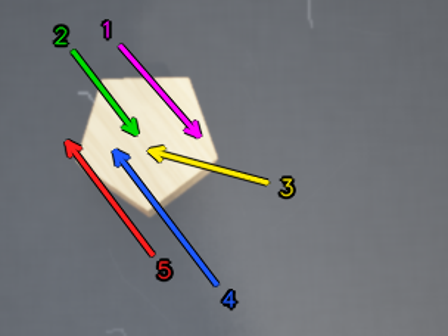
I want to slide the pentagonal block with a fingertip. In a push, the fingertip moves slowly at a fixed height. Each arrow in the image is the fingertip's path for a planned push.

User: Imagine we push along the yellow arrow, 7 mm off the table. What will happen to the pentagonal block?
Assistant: It slides along with almost no turn.
